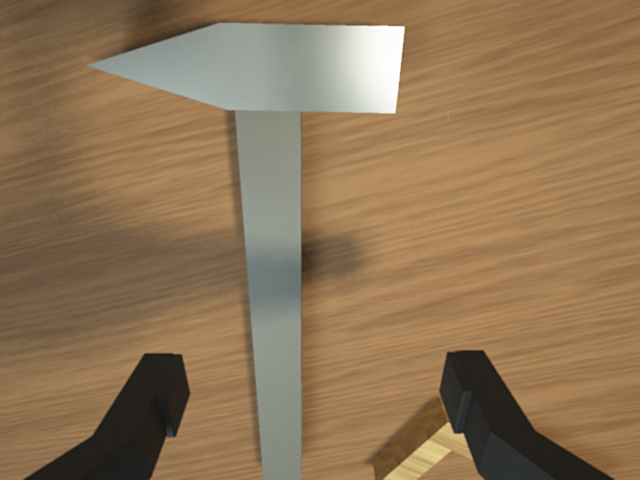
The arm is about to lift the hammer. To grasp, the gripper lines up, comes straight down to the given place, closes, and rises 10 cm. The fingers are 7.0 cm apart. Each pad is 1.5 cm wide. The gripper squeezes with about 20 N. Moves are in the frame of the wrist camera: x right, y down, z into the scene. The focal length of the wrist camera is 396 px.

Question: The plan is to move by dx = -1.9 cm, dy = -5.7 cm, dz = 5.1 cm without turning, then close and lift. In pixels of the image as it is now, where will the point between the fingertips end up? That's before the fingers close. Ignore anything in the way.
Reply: [270, 188]

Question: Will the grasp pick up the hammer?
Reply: Yes

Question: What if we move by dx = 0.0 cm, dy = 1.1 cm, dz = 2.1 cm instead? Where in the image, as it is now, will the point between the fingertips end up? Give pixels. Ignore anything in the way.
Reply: [315, 383]
